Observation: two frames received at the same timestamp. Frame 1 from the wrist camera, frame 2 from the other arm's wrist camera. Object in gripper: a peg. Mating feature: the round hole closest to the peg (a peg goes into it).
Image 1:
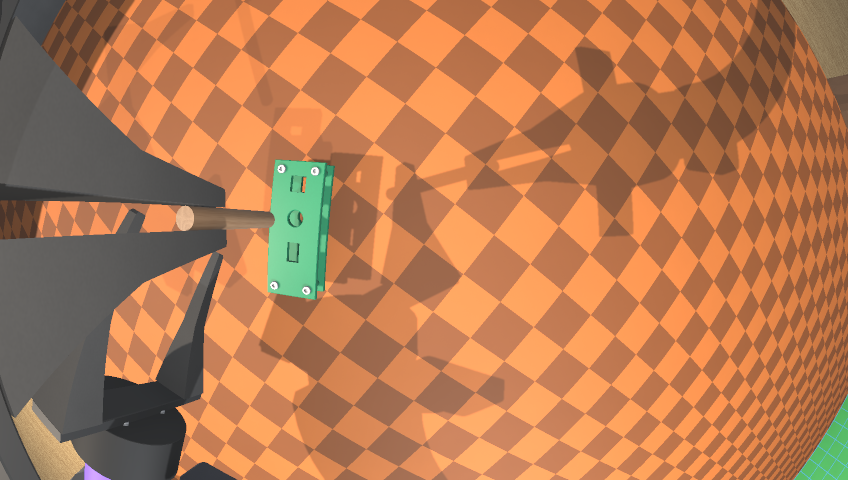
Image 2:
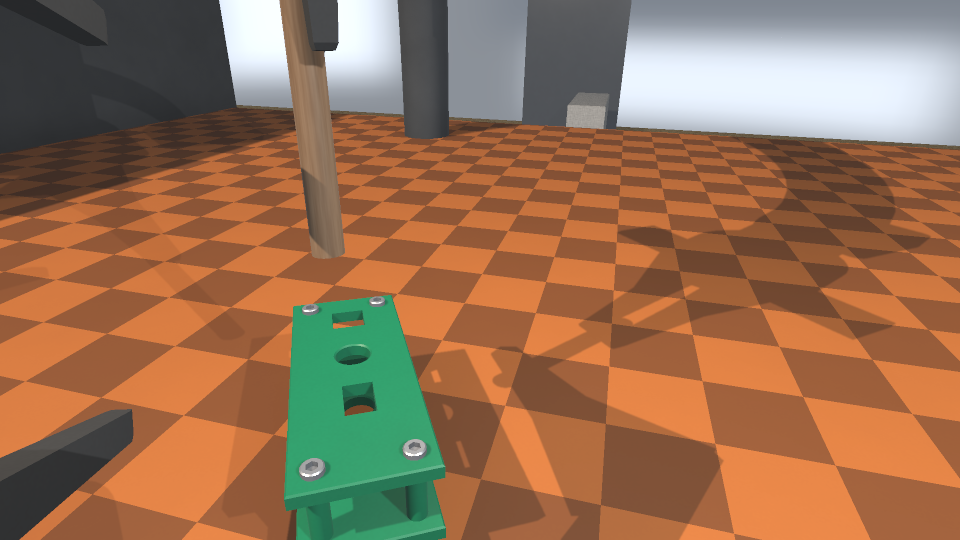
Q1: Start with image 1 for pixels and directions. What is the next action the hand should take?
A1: Tilt the peg's rear end 4 degrees toward the bottom of the picture, pivoting on its leading end. Shift the peg 1.8 mm toward the bottom of the picture and 3.3 mm nearer to the camera. Then guide it straight in.
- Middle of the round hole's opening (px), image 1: (295, 218)
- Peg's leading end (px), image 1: (267, 219)
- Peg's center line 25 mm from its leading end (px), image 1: (243, 219)
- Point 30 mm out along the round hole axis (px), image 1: (274, 222)
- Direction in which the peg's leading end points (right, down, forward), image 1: [-0.02, -0.05, 1.00]
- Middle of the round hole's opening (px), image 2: (352, 353)
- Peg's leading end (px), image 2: (328, 253)
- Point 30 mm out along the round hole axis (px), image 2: (343, 255)
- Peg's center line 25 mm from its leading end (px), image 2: (317, 155)
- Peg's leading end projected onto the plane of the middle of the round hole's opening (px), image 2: (339, 353)
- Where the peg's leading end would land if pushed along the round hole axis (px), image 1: (289, 216)
